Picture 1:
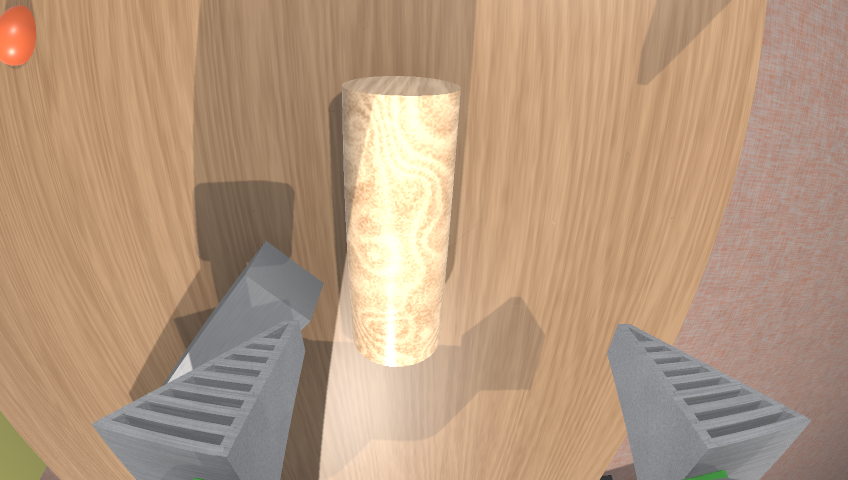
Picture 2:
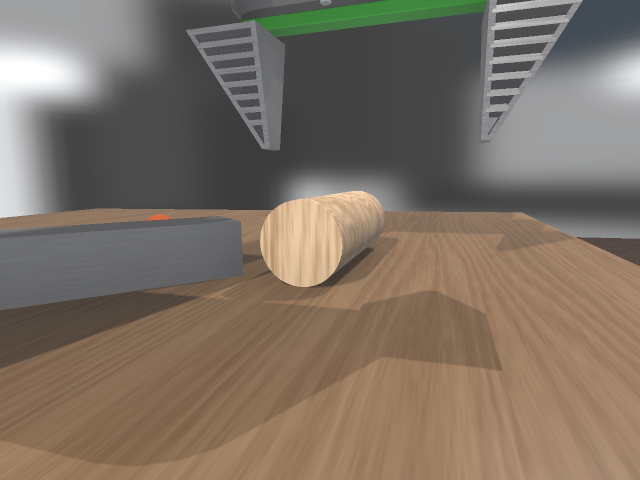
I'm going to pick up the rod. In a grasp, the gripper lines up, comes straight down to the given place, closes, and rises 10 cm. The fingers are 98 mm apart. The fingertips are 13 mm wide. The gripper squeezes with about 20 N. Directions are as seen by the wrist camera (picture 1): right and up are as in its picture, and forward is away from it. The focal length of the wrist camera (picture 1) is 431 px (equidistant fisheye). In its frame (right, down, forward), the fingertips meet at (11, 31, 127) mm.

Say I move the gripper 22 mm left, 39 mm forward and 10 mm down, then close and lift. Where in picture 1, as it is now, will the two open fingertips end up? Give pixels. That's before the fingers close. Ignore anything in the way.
(278, 336) and (521, 344)

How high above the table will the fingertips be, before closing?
33 mm

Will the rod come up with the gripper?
No

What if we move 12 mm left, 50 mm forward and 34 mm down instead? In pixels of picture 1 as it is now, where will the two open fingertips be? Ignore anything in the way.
(311, 386) and (534, 390)

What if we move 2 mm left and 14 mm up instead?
(293, 290) and (607, 295)

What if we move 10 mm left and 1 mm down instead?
(273, 338) and (585, 344)
